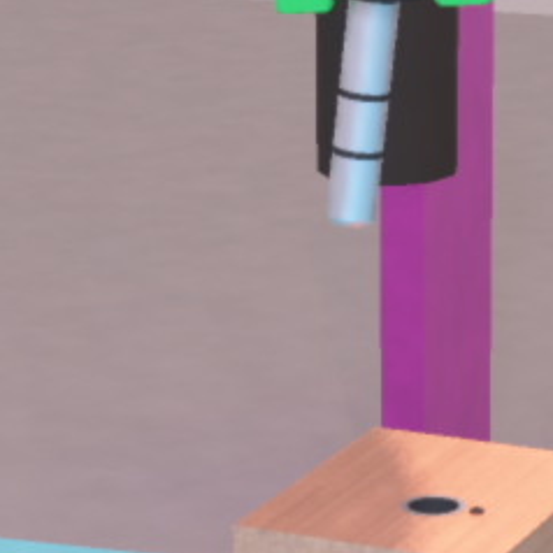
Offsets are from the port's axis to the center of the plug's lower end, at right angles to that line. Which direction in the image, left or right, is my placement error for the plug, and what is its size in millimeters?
Left, 10.8 mm
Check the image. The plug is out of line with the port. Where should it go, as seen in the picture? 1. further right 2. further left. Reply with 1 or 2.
1
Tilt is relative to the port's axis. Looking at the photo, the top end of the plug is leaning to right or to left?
right
